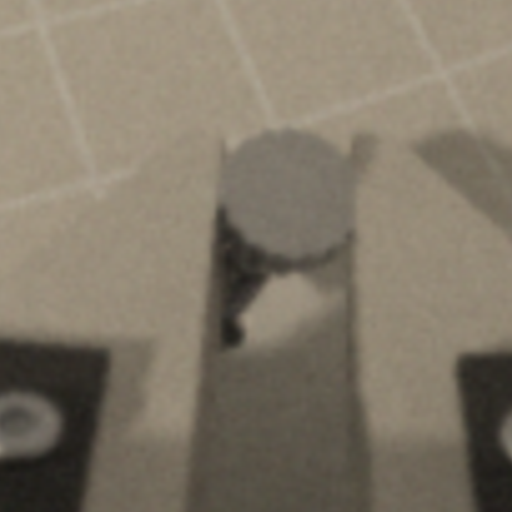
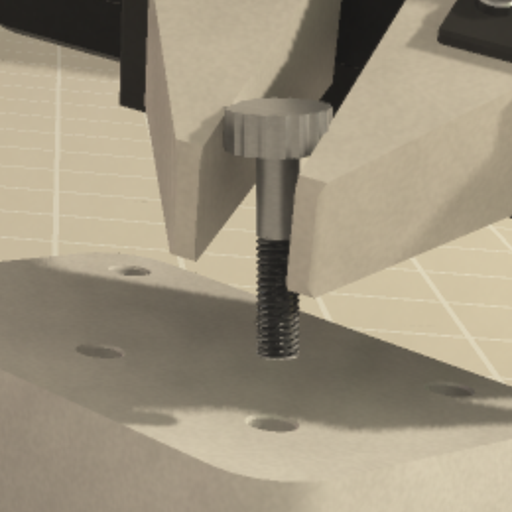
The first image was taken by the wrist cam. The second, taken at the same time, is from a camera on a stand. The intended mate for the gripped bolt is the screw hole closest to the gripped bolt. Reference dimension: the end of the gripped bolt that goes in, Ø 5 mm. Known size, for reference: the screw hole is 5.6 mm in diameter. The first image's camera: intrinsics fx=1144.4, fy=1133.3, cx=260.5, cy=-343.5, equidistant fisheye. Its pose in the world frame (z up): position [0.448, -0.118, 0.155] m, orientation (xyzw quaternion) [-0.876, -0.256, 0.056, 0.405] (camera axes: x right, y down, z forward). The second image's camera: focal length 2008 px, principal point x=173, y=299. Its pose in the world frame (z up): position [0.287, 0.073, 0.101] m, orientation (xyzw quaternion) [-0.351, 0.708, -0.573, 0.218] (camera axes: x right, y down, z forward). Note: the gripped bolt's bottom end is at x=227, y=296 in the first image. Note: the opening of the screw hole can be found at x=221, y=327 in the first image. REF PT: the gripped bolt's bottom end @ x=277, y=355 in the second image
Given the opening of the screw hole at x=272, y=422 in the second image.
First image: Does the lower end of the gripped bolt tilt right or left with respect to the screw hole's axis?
left
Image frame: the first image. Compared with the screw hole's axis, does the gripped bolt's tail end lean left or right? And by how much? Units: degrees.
right, 5.6°
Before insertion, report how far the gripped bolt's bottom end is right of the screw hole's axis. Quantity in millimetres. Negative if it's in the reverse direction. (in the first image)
-0.1
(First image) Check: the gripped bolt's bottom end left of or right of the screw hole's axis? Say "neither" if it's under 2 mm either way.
neither
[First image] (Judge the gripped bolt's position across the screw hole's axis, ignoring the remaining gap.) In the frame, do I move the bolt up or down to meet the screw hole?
down
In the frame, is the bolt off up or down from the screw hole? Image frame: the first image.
up
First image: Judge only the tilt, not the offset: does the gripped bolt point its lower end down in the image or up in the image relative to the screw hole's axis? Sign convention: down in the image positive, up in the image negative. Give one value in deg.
+2.6
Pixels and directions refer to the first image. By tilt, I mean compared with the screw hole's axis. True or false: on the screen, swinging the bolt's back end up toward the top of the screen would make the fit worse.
True
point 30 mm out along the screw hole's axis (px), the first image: x=250, y=244
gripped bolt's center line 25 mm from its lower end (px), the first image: x=283, y=207
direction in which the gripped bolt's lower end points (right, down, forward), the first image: [-0.21, 0.76, 0.62]
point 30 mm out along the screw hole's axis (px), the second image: x=300, y=167
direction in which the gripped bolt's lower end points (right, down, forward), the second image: [0.01, 0.97, 0.26]
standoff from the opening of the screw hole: 8.5 mm
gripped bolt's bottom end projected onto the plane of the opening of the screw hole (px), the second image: x=269, y=425
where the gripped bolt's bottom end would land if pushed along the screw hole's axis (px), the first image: x=220, y=316
